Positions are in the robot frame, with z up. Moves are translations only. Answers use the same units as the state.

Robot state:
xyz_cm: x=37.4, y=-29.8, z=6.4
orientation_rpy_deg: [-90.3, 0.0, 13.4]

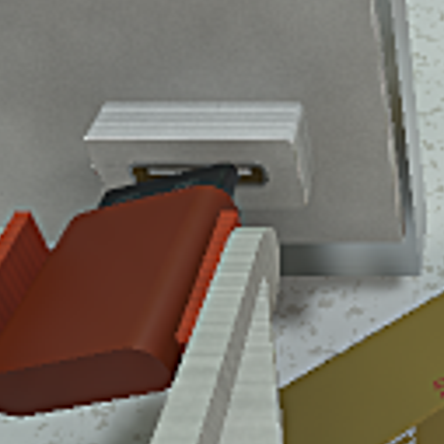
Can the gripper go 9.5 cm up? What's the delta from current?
x=0.0, y=0.0, z=9.5
